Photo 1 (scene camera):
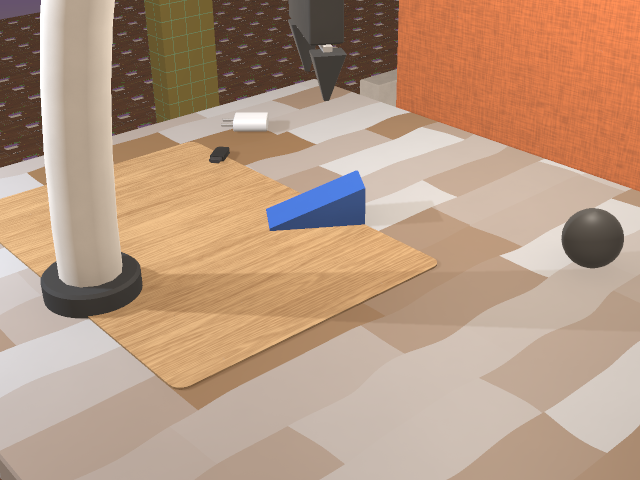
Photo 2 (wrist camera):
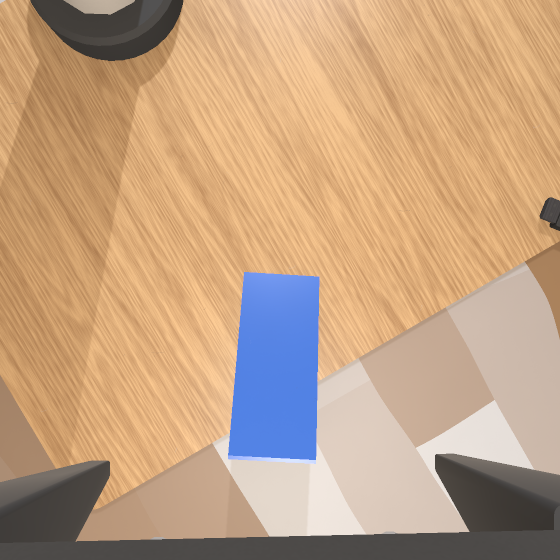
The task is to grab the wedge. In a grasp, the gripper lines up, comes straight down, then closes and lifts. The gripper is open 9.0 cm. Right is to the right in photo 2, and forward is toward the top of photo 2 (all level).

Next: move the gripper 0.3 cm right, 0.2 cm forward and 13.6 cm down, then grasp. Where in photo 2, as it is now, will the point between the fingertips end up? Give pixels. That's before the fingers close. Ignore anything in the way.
(277, 359)

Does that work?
Yes
